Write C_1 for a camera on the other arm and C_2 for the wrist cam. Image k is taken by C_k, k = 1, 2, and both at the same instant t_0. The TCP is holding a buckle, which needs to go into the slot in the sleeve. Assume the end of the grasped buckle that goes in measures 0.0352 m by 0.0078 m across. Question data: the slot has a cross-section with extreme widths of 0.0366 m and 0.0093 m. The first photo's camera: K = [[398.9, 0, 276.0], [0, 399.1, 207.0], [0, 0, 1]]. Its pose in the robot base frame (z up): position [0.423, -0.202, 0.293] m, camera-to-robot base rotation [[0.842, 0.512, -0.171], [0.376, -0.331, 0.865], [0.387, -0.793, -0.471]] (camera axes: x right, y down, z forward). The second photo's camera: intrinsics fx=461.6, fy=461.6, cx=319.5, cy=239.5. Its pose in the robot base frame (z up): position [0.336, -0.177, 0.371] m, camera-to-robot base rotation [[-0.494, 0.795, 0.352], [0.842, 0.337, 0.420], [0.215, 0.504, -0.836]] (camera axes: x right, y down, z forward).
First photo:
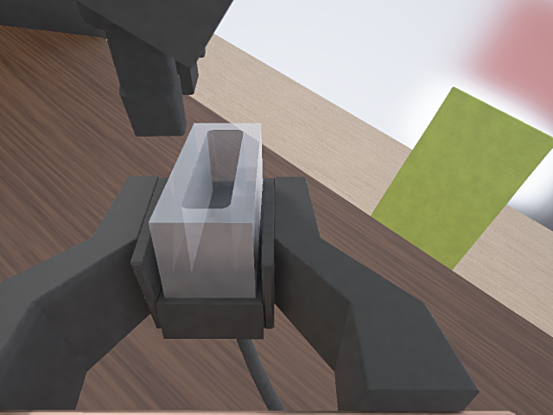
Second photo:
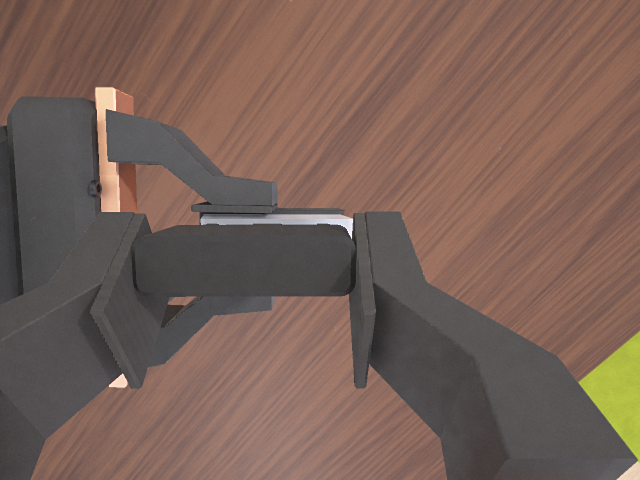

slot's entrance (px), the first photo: (216, 162)
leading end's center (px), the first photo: (175, 87)
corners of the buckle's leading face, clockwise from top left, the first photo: (169, 51), (206, 50), (184, 136), (133, 136)
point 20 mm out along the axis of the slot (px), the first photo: (208, 69)
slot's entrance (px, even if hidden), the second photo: (279, 249)
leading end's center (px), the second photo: (267, 238)
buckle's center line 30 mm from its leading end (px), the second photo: (250, 258)
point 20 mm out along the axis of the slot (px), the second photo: (287, 261)
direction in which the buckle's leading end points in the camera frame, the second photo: [0.00, -0.13, 0.99]
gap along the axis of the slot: 18.0 mm
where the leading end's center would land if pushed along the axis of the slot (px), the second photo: (263, 230)
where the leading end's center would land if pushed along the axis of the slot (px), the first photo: (187, 173)
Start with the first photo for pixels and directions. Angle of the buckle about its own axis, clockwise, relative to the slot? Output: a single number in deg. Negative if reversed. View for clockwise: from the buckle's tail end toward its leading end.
-1
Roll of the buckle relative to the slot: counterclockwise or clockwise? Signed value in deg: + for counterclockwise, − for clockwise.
+1
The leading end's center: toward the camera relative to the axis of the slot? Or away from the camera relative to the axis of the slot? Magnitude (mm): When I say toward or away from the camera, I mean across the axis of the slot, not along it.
toward, 3.7 mm
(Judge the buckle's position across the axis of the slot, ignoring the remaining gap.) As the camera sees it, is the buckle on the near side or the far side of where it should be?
the near side
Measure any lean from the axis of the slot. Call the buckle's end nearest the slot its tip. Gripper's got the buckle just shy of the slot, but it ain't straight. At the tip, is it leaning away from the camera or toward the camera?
Away
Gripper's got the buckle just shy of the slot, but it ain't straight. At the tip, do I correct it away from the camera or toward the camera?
Toward
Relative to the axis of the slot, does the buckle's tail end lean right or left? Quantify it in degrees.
left, 2 degrees
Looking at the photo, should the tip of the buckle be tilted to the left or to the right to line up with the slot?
To the left.
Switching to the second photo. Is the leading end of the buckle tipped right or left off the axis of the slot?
right
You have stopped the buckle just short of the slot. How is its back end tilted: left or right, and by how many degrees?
Left, 11°
